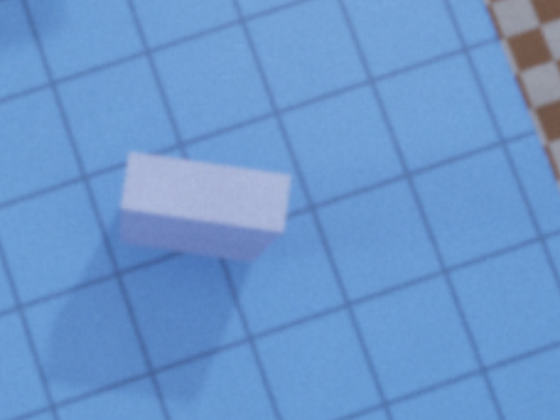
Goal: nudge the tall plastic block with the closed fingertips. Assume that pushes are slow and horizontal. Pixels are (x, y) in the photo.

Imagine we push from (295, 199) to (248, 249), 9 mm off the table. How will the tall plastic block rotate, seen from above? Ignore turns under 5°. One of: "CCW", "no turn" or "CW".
CW
